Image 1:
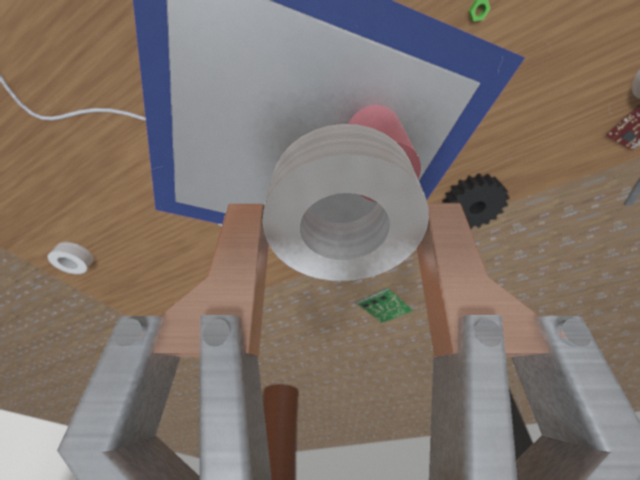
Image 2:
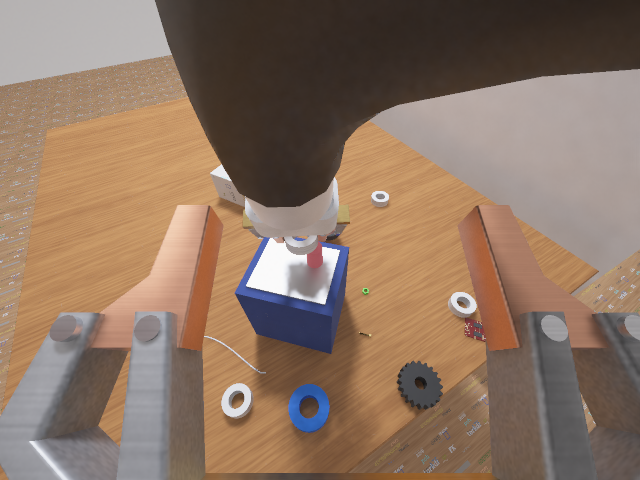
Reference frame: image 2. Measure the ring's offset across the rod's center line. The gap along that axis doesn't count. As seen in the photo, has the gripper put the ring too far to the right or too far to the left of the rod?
It has put it too far to the left.
